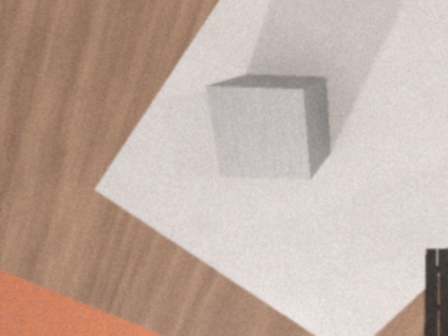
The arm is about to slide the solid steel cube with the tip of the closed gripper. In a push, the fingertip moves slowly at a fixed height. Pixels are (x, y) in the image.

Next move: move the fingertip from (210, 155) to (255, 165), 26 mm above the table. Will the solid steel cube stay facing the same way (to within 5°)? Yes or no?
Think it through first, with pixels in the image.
In the image, it goes mostly right.
The center of mass is at (276, 124).
The push's line passes below the center of mass.
Pushing right, below the center of mass, turns it counterclockwise.
Answer: No
